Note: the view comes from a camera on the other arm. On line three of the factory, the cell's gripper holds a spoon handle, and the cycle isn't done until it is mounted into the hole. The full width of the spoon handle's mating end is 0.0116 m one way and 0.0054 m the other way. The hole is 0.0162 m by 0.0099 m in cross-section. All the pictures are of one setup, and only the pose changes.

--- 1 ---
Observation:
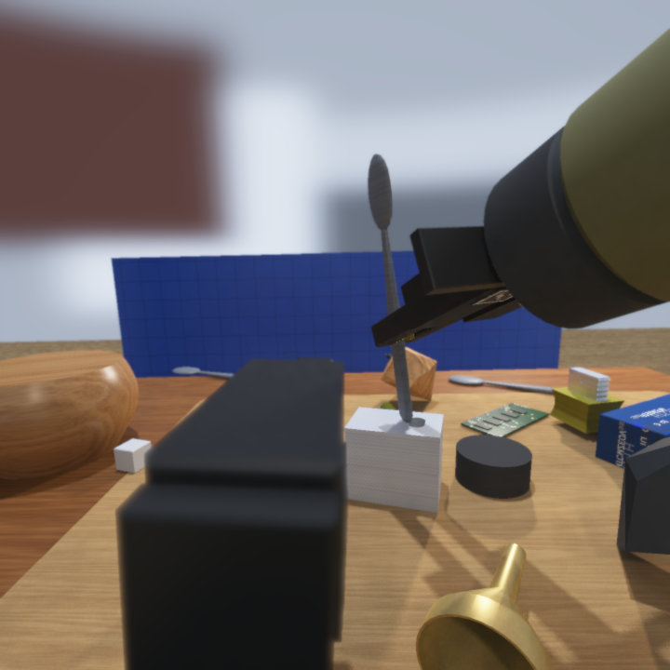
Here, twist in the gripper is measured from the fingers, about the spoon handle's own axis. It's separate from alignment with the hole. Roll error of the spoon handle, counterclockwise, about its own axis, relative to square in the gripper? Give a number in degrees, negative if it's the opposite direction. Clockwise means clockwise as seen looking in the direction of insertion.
-3
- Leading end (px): x=406, y=420

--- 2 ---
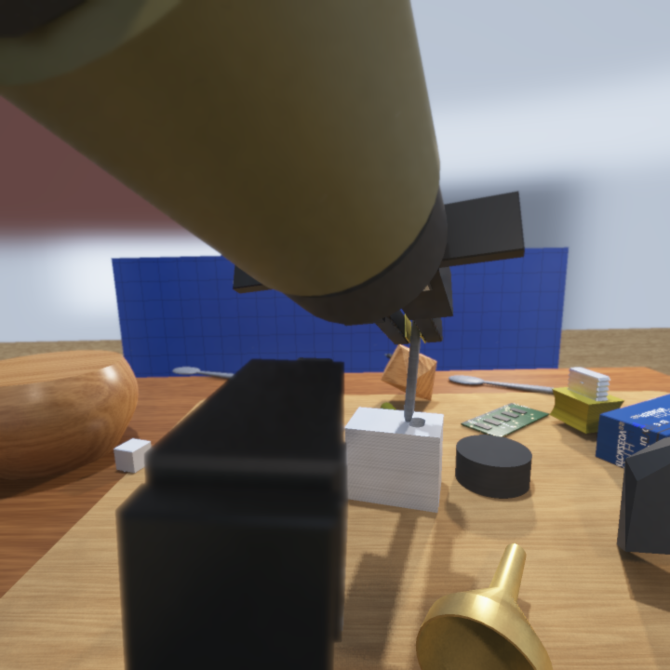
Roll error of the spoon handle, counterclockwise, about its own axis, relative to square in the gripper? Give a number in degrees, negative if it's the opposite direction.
0
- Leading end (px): x=408, y=420

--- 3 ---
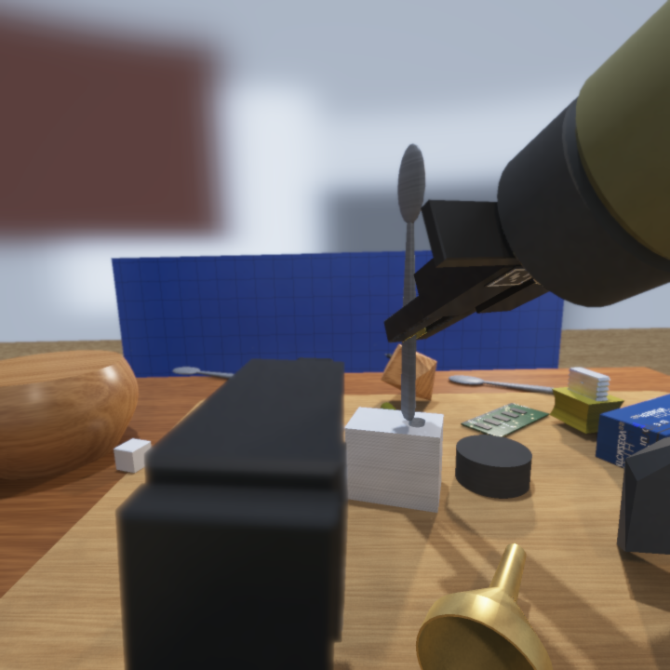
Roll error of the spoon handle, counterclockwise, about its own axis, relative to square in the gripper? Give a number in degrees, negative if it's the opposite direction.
0
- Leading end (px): x=407, y=418

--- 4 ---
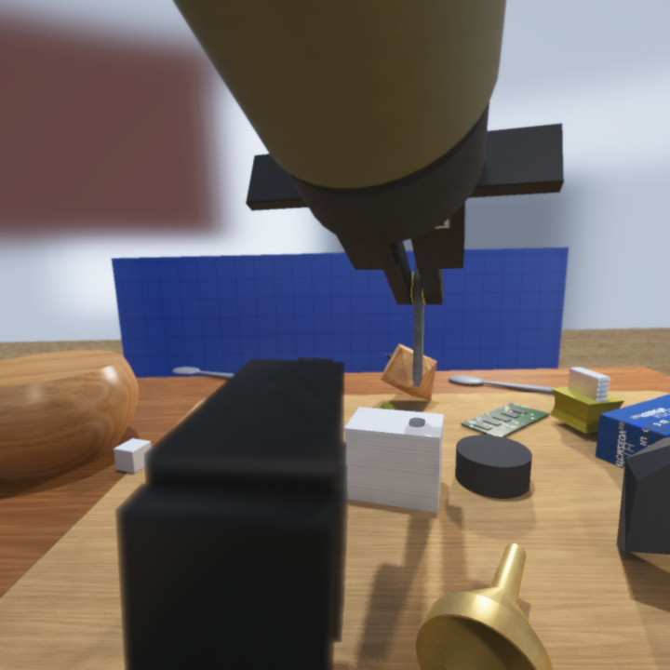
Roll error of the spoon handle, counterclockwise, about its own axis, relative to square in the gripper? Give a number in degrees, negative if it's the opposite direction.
0
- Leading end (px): x=417, y=385

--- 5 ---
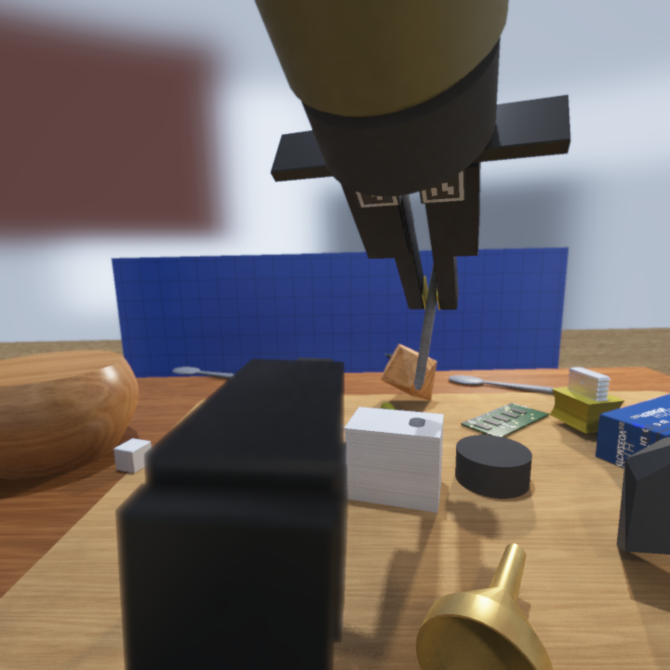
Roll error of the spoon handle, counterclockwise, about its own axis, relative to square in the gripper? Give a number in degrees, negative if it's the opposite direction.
0
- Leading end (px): x=418, y=388

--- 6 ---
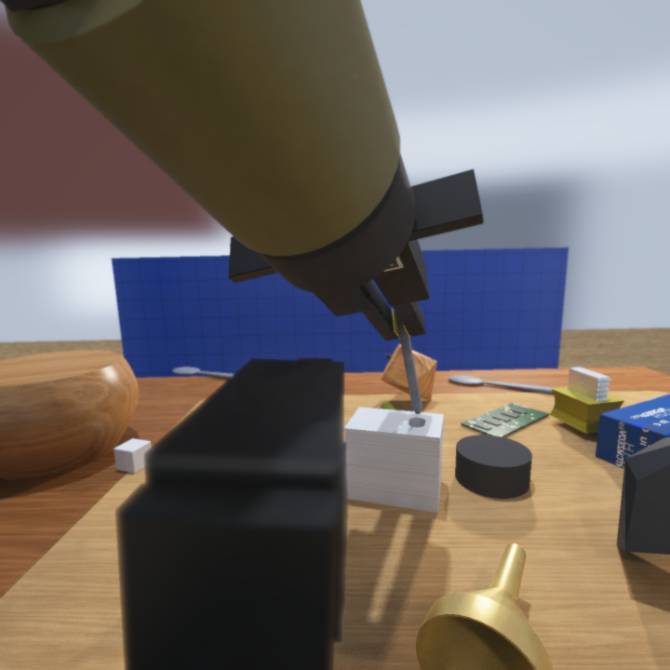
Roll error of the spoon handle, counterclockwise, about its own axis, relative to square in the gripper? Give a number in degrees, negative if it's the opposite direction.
0
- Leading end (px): x=418, y=412

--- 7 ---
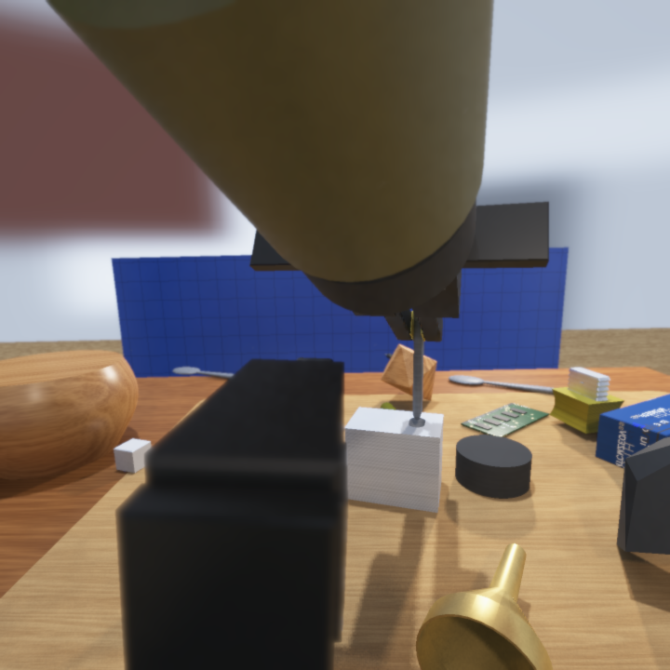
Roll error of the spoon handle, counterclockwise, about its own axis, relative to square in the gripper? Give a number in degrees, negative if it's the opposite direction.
0
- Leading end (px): x=417, y=417

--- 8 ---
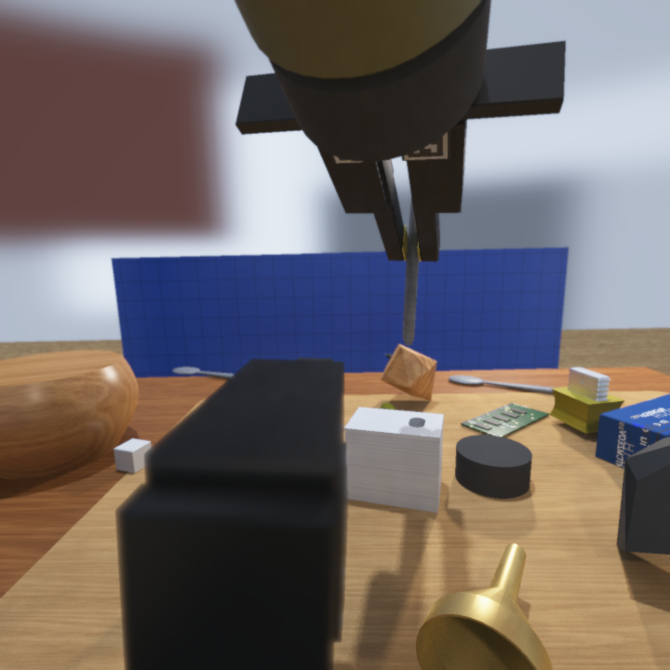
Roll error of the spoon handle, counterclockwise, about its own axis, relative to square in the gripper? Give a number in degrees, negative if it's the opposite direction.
22
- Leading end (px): x=407, y=344
